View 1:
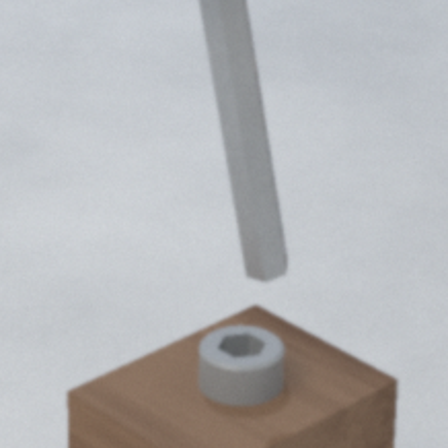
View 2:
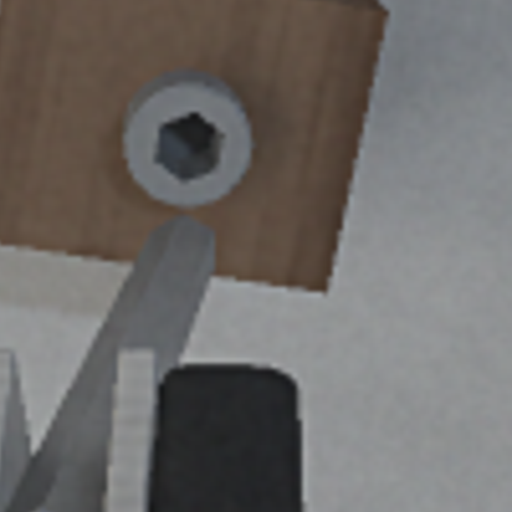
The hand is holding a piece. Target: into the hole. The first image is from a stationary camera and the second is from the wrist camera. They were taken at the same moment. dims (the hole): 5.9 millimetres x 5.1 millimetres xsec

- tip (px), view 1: (267, 270)
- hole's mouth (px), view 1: (241, 345)
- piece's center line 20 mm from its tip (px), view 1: (242, 121)
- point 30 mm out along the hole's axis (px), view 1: (247, 113)
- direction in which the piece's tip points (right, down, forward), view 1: [0.13, 0.87, 0.48]
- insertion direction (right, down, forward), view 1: [-0.03, 0.92, 0.38]
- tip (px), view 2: (184, 247)
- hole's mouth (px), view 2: (189, 147)
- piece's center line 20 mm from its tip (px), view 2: (148, 327)
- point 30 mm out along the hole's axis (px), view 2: (221, 276)
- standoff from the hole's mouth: 12 mm
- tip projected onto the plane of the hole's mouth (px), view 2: (174, 198)
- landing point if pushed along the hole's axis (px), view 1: (265, 360)

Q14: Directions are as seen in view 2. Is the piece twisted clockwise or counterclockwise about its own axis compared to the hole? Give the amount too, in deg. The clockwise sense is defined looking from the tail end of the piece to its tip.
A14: 12° counterclockwise

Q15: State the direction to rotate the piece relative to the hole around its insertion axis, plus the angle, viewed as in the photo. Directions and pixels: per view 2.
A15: clockwise, 12°

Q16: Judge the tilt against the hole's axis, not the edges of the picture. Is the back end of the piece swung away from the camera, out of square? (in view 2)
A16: No

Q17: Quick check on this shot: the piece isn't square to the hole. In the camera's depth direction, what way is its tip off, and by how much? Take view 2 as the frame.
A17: Away from the camera, 6°

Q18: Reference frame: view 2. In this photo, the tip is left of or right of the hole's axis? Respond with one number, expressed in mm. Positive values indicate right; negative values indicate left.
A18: -2

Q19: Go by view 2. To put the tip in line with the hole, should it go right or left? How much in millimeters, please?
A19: 2 mm right

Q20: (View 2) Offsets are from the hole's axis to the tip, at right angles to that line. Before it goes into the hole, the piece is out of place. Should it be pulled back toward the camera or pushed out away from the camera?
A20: Pulled back

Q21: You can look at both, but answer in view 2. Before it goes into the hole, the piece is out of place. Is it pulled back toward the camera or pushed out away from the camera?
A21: Pushed out

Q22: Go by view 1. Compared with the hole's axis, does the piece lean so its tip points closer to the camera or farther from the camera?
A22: farther
